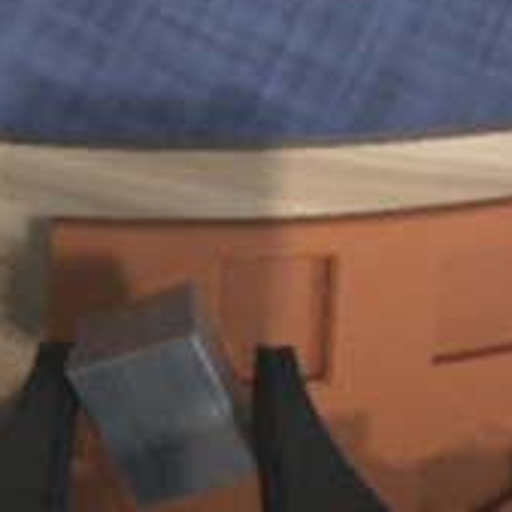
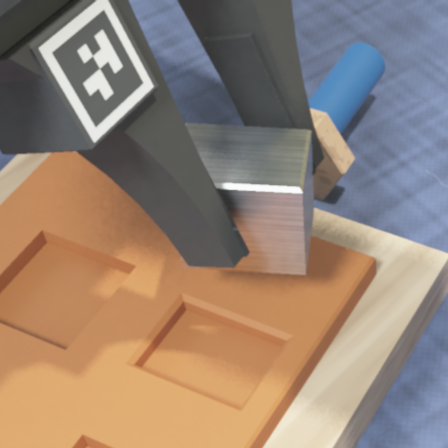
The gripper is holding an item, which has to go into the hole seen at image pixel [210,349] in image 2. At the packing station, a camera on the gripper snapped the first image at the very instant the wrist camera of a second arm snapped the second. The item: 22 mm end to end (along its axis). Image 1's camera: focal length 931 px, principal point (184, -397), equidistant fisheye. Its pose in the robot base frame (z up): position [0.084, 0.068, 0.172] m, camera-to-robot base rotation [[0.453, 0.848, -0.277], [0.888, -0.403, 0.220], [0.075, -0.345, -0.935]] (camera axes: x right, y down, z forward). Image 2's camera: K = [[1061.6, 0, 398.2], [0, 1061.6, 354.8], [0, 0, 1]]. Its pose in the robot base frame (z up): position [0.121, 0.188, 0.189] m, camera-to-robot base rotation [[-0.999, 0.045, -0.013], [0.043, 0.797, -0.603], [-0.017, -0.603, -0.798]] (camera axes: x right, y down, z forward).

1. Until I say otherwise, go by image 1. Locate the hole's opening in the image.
(274, 326)
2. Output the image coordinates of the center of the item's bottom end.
(166, 361)
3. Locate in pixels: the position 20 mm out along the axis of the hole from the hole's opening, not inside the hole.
(297, 378)
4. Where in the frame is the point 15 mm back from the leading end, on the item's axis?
(165, 404)
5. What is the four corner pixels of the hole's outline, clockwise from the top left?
(220, 264), (332, 258), (325, 383), (215, 390)
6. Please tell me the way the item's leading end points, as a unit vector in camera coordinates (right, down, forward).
[-0.01, 0.37, 0.93]
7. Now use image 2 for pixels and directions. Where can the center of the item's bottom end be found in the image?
(249, 242)
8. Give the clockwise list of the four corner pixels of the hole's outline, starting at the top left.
(182, 297), (286, 337), (239, 405), (132, 361)
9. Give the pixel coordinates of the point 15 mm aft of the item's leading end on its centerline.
(244, 183)
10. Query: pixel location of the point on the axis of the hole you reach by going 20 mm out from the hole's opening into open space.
(192, 282)
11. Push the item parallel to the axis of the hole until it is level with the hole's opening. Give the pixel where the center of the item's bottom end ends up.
(258, 287)
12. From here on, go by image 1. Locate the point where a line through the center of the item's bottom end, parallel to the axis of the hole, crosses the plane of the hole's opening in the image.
(161, 327)
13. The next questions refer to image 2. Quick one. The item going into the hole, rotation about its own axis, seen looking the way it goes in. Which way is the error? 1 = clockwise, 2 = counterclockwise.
2
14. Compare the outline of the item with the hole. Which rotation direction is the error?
Counterclockwise
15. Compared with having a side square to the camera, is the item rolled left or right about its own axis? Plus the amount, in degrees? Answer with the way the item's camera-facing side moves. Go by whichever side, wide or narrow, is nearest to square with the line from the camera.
11.2° left
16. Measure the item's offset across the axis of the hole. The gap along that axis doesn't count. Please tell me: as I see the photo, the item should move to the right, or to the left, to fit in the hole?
To the left
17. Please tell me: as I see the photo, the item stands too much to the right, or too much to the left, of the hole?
Too much to the right
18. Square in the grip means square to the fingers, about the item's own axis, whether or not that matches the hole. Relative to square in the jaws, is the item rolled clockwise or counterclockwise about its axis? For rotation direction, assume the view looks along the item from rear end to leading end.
Counterclockwise
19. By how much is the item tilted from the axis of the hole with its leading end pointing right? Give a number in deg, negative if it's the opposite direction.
-3.7
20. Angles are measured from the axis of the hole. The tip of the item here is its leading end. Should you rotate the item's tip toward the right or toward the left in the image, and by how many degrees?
Toward the right, 3.7°
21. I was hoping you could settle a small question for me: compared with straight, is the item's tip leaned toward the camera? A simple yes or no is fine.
Yes
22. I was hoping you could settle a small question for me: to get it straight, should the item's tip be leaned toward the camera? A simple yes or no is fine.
No
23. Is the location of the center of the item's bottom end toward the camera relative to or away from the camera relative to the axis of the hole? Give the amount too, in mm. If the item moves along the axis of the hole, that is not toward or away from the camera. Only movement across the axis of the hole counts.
13.3 mm away
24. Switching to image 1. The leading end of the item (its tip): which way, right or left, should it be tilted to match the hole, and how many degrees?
Left, 3.1°
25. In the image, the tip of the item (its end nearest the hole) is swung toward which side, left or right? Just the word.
right
